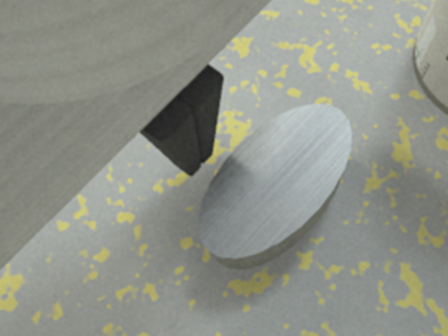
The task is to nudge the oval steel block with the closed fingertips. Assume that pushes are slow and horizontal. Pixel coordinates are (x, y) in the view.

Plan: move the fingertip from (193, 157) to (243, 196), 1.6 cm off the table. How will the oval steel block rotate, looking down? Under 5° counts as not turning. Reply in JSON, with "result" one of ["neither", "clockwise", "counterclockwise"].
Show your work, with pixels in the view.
In the view, it goes mostly right.
The center of mass is at (278, 187).
The push's line passes below the center of mass.
Pushing right, below the center of mass, turns it counterclockwise.
Answer: {"result": "counterclockwise"}
